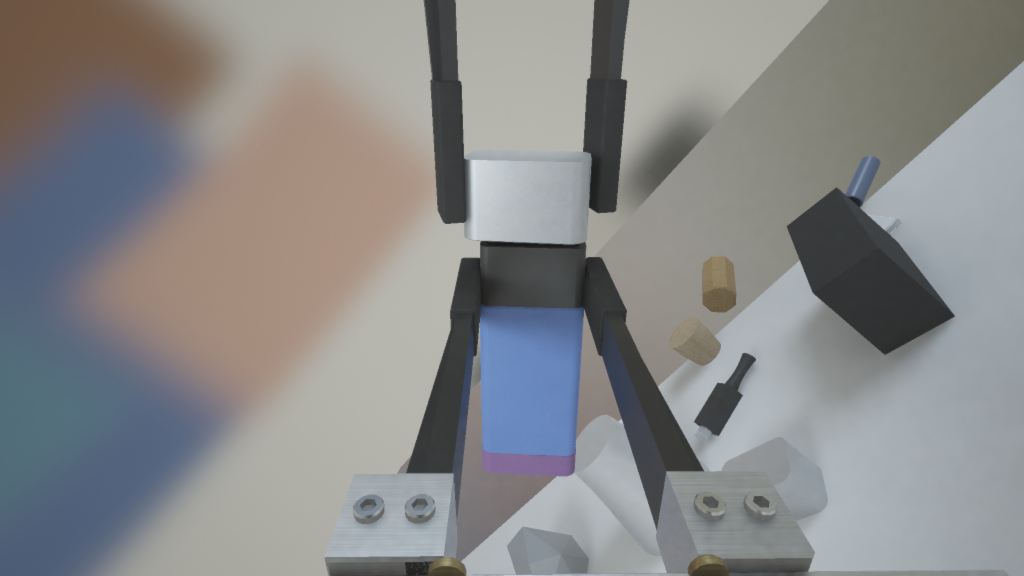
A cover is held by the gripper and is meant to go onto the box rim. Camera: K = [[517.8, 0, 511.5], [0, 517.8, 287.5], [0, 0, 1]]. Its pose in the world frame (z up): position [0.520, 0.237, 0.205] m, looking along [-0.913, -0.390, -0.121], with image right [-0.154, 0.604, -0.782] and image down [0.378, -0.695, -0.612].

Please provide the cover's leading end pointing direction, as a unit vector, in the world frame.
[0.02, -0.79, -0.61]
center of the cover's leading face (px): (527, 231)
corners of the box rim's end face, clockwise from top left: (485, 228), (582, 230), (587, 249), (478, 246)
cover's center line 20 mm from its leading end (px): (528, 171)
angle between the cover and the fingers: 2.5 degrees
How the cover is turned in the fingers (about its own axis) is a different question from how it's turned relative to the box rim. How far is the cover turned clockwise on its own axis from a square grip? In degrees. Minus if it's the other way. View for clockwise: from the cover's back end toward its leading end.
+21.5
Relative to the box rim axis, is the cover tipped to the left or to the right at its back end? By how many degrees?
0.0 degrees
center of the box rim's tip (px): (533, 238)
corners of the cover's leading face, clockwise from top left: (476, 220), (586, 223), (586, 245), (460, 240)
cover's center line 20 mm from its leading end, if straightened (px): (528, 171)
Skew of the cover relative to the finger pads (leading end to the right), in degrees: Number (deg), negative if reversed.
-0.8
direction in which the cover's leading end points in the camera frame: [-0.01, 0.93, 0.36]
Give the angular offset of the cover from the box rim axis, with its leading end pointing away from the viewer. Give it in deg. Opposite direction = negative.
-0.9
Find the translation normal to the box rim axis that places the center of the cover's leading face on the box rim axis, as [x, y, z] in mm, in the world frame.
[-1.2, 1.2, -1.6]
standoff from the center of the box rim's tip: 2 mm
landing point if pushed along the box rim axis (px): (527, 238)
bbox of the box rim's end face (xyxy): [478, 228, 587, 249]
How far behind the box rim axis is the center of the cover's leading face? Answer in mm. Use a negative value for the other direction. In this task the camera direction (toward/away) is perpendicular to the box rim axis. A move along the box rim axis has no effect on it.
-1
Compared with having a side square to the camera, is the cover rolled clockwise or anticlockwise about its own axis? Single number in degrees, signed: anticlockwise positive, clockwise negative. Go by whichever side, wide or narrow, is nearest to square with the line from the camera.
-5.3
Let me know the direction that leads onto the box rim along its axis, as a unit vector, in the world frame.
[0.01, -0.79, -0.61]
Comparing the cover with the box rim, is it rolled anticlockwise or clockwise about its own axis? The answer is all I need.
clockwise
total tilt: 0.9 degrees
